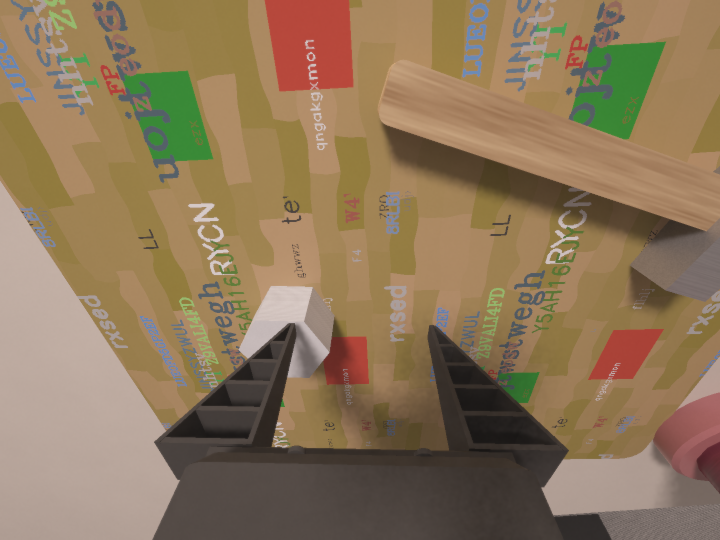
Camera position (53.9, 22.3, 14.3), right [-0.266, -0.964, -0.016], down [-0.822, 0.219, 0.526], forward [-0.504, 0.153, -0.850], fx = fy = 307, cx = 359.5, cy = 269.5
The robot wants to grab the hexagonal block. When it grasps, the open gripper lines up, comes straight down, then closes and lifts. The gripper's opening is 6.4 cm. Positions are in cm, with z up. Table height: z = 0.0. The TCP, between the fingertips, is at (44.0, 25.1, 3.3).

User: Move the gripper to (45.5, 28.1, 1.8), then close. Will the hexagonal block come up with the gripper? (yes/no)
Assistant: no
